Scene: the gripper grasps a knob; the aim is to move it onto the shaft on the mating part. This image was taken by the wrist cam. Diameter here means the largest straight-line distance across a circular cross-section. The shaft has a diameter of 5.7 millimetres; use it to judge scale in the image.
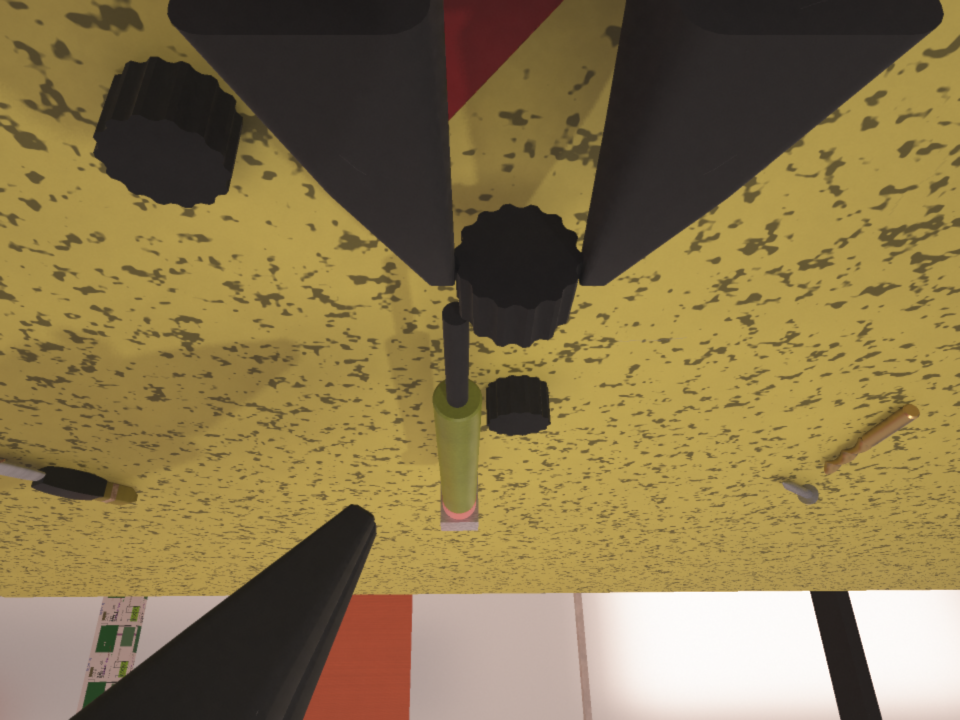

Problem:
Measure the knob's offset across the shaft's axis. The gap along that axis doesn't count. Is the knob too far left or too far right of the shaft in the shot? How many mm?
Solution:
Right, 11.8 mm
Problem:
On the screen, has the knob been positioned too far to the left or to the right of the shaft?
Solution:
It has been positioned too far to the right.
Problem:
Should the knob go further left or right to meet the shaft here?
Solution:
left
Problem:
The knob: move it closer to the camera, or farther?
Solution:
Closer
